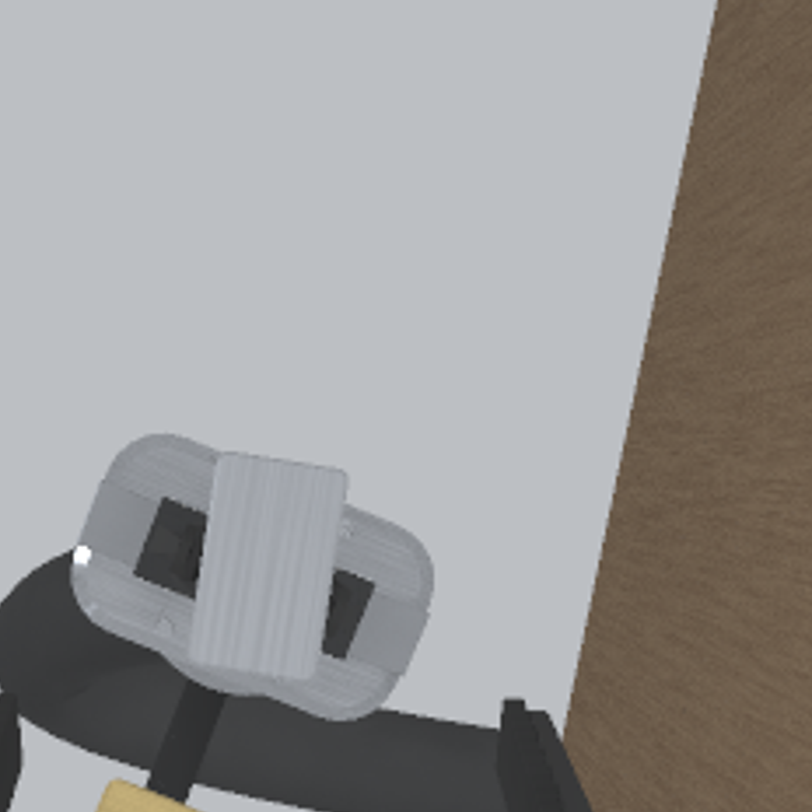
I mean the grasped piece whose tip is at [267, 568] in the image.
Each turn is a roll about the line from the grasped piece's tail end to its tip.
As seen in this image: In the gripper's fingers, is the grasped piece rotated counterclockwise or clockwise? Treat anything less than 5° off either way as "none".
counterclockwise

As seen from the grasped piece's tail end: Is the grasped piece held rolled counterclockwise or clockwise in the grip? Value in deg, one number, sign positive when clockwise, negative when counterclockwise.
13

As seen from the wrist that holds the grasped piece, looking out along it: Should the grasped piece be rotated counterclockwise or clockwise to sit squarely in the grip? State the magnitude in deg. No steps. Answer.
13° counterclockwise

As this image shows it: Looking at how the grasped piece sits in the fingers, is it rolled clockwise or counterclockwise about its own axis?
counterclockwise
